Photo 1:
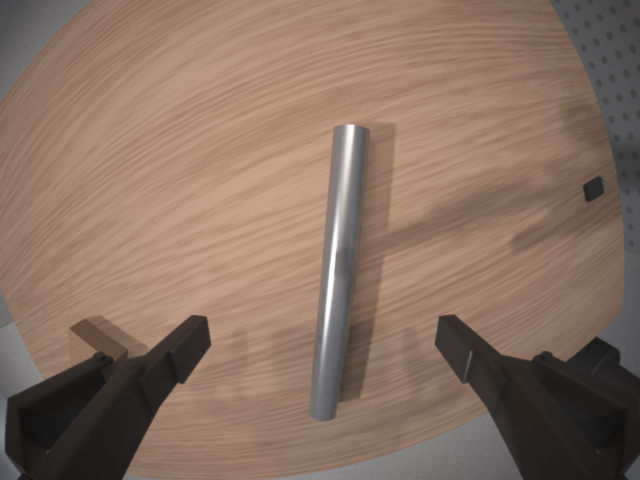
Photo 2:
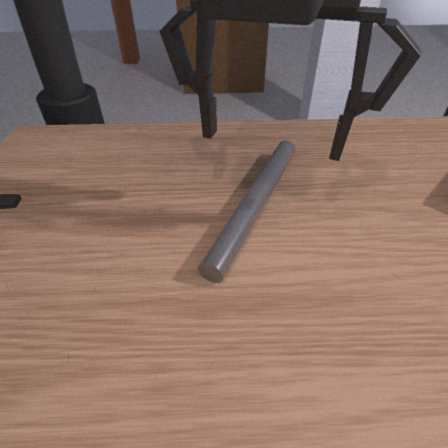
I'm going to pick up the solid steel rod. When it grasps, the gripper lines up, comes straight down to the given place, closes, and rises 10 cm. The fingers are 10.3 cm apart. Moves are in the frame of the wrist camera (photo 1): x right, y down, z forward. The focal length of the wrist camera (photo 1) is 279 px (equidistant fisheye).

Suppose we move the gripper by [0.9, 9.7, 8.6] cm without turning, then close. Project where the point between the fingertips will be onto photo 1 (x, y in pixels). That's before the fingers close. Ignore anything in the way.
[332, 407]

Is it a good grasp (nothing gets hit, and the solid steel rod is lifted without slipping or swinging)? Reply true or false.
false
